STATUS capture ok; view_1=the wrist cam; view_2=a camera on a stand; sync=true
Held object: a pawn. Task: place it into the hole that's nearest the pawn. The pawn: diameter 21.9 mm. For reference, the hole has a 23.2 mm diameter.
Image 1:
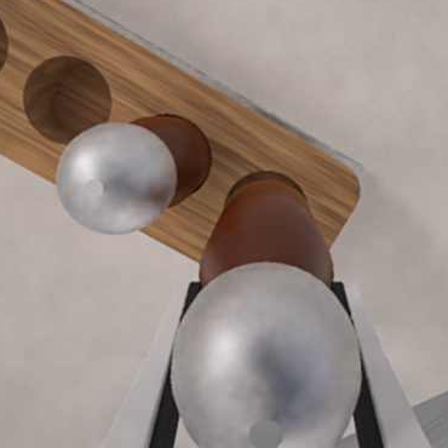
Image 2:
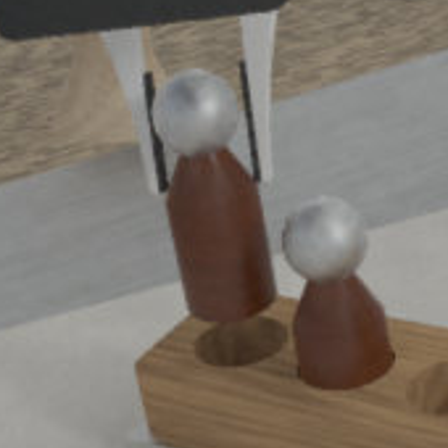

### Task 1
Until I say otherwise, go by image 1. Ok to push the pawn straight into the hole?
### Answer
Yes. It's lined up and straight, so guide it straight in.
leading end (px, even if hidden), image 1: [266, 224]
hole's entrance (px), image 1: [266, 213]
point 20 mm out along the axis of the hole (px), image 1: [265, 236]
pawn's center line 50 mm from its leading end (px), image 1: [266, 362]
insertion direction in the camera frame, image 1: [0.00, -0.11, 0.99]
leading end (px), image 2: [232, 300]
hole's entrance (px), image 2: [241, 341]
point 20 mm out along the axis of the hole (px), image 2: [227, 269]
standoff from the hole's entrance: 12 mm
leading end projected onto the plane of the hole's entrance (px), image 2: [240, 341]
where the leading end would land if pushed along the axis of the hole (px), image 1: [266, 212]
